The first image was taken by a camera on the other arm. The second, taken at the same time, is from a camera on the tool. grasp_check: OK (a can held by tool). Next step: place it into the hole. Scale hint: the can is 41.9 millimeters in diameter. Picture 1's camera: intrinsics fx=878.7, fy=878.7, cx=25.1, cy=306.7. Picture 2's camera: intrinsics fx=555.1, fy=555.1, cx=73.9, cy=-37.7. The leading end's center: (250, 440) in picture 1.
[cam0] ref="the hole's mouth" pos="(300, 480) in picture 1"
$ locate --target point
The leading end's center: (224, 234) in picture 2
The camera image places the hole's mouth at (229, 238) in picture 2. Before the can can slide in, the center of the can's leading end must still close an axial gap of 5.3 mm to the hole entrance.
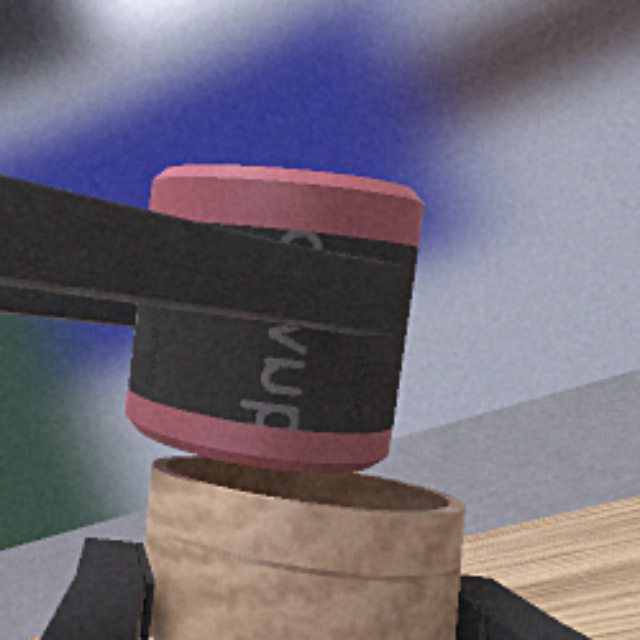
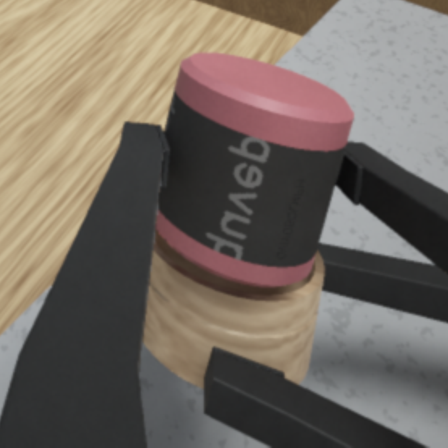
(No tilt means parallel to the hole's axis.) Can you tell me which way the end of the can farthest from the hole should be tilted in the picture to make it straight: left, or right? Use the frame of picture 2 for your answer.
Left
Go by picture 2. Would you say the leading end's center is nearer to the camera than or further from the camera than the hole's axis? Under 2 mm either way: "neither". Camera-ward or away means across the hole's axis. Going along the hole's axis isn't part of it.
Nearer
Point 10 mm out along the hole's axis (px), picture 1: (306, 418)
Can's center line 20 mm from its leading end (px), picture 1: (266, 320)
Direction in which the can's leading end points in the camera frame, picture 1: [-0.11, 0.99, 0.07]
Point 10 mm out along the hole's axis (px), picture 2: (234, 203)
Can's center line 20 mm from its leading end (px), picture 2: (243, 162)
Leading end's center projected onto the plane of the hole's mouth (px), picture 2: (221, 253)
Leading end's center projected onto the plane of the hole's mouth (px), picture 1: (247, 473)
